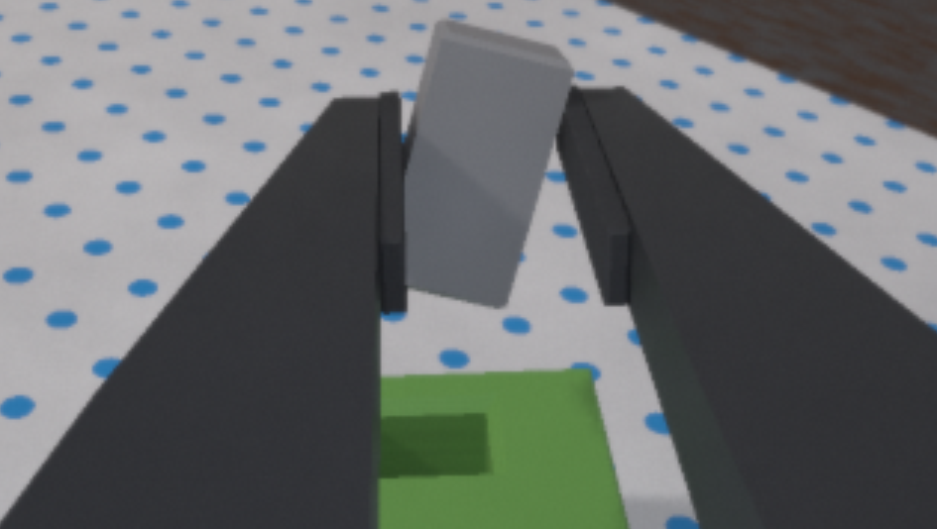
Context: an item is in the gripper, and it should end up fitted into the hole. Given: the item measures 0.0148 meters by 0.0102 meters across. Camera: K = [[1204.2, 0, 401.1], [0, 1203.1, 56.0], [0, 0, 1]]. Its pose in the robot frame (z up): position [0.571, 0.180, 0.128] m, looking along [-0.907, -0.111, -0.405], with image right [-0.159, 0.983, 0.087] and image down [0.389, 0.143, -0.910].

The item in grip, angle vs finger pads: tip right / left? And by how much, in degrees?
17° left
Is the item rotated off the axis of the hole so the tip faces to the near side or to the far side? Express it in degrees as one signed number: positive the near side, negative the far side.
+13
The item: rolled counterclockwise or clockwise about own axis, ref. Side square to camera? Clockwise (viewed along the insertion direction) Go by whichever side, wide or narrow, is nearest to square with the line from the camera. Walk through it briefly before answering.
Across its tip, its midline runs from (381, 268) to (493, 294)
Square to the camera, that would run from (382, 265) to (493, 297)
So it's rolled about 10° counterclockwise
=> counterclockwise
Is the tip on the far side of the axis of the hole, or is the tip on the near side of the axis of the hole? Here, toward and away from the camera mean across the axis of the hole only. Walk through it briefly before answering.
Tip at (437, 281), hole at (426, 434)
Gap along the axis ≈ 23.7 mm
Pushed straight in, it lands at (442, 442)
Its miss has a component of 7.7 px to the near side
Scale that way ≈ 5.63 px/mm
Offset = 7.7 / 5.63 = 1.4 mm
=> near side
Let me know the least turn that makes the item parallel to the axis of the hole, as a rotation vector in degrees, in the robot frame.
[14, 15, 2]
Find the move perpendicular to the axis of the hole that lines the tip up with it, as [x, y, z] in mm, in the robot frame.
[-1.0, -2.1, -0.2]
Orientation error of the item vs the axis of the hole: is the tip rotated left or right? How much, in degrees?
16° left
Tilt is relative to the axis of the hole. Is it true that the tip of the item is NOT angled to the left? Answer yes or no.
no
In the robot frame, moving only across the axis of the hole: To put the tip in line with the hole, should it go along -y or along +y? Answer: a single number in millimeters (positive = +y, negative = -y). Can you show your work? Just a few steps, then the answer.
Move right ≈ -1.9 mm, along [-0.16, 0.98, 0.12]
Move to the far side ≈ 1.4 mm, along [-0.99, -0.16, 0.00]
y: -1.9 × 0.98 + 1.4 × -0.16 = -2.1 mm
=> -2.1
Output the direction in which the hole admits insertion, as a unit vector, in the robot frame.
[-0.02, 0.12, -0.99]
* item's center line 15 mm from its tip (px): (471, 160)
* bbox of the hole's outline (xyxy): [363, 402, 493, 469]
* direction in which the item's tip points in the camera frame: [-0.25, 0.95, 0.18]
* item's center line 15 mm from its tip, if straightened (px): (434, 167)
